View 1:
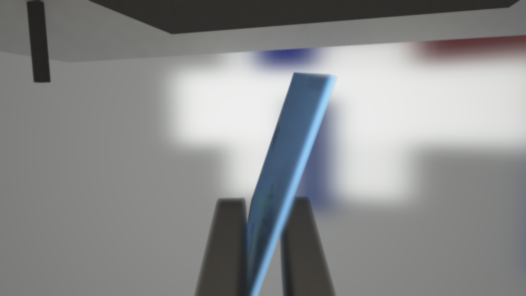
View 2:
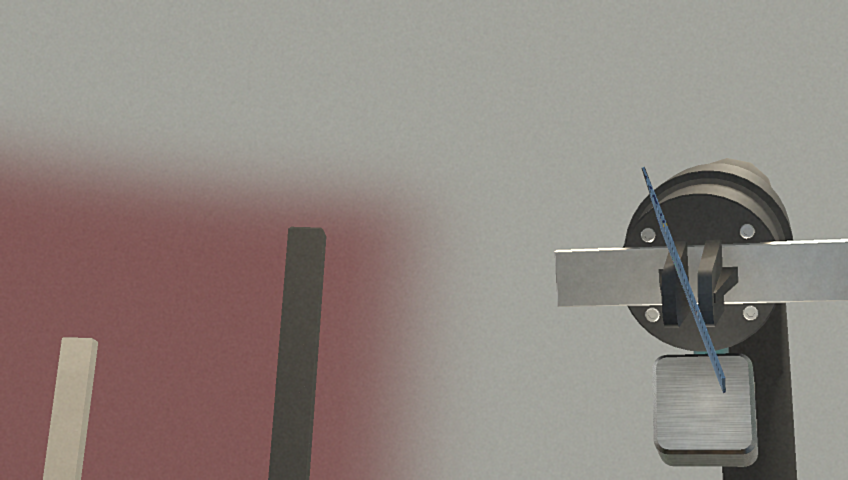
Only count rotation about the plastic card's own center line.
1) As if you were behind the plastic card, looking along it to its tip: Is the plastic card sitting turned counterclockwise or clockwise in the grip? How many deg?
Clockwise, 19°
